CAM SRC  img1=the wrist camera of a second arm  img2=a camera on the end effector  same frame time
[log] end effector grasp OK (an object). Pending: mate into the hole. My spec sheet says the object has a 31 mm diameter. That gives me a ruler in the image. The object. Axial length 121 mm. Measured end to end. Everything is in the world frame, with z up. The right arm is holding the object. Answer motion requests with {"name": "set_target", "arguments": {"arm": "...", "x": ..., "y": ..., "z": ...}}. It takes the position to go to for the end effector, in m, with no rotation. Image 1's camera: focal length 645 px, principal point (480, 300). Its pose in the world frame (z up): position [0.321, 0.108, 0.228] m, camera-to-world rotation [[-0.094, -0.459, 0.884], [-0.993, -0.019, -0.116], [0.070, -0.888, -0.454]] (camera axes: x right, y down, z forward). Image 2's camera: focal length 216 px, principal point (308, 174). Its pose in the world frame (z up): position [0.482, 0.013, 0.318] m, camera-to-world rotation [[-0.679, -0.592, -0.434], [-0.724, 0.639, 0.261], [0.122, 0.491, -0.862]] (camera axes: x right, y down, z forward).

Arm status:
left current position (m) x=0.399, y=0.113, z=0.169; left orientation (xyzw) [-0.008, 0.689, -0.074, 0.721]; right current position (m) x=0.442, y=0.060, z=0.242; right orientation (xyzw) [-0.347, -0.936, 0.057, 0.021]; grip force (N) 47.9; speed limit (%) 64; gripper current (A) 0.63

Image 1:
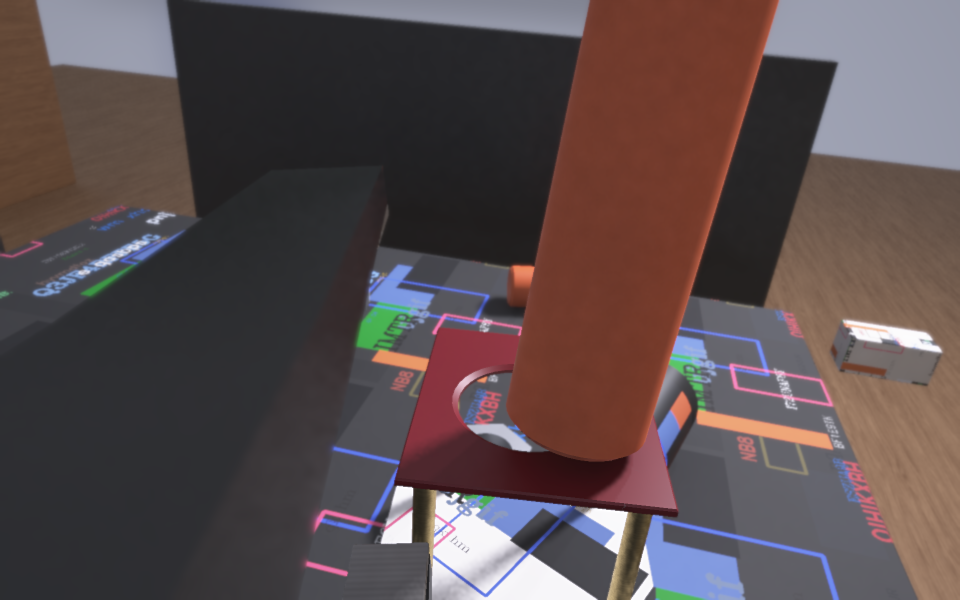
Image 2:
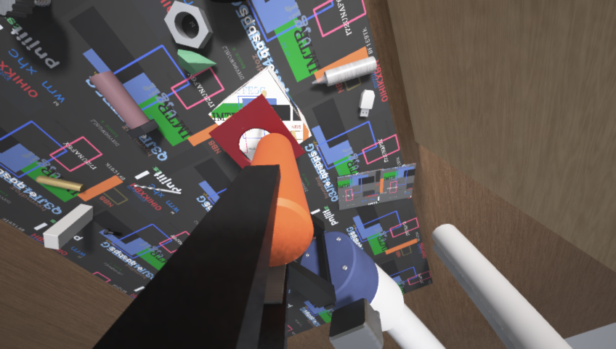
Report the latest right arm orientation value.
[-0.347, -0.936, 0.057, 0.021]
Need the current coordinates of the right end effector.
x=0.442, y=0.060, z=0.242
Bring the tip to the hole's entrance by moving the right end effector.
{"name": "set_target", "arguments": {"arm": "right", "x": 0.454, "y": 0.069, "z": 0.239}}
